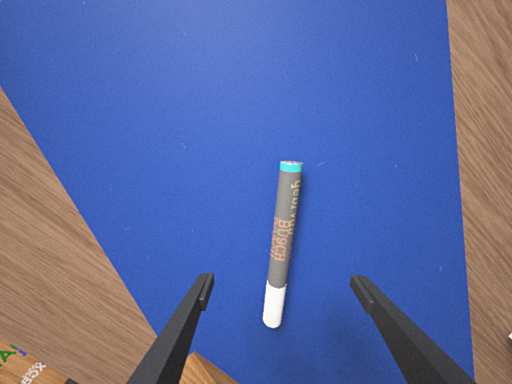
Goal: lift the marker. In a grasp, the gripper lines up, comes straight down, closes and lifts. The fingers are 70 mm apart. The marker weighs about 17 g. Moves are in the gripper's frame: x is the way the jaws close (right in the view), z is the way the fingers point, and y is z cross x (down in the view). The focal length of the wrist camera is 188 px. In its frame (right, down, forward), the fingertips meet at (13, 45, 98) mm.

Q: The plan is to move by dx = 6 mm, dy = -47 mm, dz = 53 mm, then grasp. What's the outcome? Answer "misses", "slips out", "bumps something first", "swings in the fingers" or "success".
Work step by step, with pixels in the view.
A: Open fingertips: (235, 172) and (332, 172)
Their height above the table: 5 mm
Way in: clear.
The fingers overlap it by 11 mm from their tips.
Width at the pads: 15 mm
Once gripped, the pads press on it head-on.
Weight: about 17 g
Center of mass: (280, 250), 63 mm horizontally from the middle of where it's gripped
The pads can hold that.
Answer: success
